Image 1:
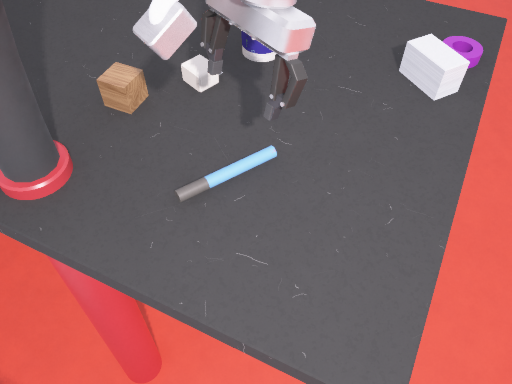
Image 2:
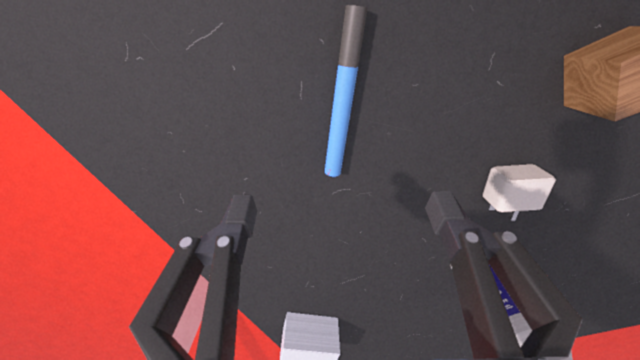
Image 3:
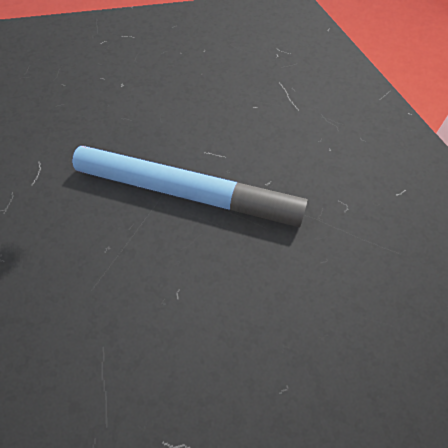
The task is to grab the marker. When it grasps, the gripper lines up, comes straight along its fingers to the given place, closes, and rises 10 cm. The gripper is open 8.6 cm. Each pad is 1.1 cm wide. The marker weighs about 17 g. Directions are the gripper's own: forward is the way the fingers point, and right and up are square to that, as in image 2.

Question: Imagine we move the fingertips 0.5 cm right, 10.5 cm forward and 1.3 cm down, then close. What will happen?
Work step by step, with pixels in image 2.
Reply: Open fingertips: (286, 113) and (390, 110)
Their height above the table: 2.5 cm
Way in: clear.
Between the pads: nothing. They close 0.8 cm short of it.
Answer: The fingers miss it, and close on air.

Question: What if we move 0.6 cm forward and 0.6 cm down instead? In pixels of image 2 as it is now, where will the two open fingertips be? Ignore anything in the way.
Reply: (259, 201) and (421, 198)

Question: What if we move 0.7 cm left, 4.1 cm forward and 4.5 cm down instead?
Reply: (268, 197) and (384, 195)

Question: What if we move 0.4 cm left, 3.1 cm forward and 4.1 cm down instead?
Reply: (268, 204) and (391, 202)

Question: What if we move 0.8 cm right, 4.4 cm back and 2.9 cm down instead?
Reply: (268, 318) and (457, 315)

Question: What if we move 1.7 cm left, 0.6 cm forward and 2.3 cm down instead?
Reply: (235, 219) and (383, 217)

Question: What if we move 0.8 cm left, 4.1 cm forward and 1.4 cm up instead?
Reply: (249, 131) and (399, 129)

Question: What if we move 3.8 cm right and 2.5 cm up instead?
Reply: (331, 164) and (534, 161)

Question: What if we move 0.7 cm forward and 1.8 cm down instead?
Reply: (263, 213) and (414, 211)
